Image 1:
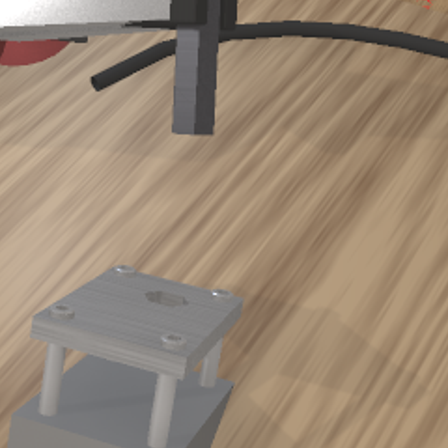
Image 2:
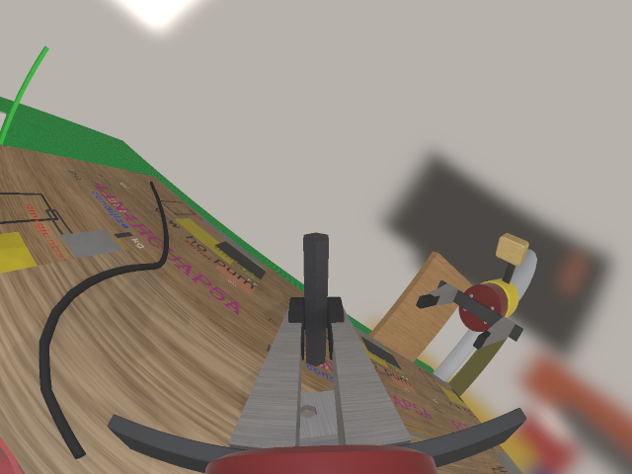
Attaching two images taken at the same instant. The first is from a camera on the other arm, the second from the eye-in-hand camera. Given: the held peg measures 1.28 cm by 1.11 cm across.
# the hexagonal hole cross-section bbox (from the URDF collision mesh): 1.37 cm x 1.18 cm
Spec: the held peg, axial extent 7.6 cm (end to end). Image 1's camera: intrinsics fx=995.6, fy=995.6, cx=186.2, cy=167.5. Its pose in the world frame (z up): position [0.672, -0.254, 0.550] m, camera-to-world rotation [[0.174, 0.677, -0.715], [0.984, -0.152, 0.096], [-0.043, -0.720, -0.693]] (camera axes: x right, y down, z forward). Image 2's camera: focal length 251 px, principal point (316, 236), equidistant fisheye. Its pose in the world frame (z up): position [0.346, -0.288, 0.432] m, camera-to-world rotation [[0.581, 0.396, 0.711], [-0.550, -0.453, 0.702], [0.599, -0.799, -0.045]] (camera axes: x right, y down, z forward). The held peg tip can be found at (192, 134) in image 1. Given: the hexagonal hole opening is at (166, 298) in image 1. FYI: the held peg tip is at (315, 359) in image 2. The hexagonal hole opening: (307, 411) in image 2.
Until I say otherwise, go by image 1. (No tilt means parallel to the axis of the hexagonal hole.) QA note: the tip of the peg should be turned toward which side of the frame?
Left

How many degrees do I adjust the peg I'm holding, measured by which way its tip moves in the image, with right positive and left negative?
-6°

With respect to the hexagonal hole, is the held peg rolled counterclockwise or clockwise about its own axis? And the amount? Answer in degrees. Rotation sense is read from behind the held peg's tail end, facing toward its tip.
clockwise, 10°

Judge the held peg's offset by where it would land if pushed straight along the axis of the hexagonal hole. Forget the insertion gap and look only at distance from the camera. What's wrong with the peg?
Too close to the camera.

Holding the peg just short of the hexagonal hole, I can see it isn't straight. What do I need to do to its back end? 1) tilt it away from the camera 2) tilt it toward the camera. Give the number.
2
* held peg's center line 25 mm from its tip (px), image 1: (197, 42)
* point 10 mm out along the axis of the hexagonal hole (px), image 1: (171, 265)
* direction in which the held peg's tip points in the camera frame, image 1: [-0.05, 1.00, 0.08]
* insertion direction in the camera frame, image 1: [-0.16, 0.97, 0.19]
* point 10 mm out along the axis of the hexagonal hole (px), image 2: (308, 402)
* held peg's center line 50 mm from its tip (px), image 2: (315, 288)
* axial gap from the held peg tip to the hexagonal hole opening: 49 mm
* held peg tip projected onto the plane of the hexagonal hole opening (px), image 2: (312, 409)
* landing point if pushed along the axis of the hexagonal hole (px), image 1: (165, 302)
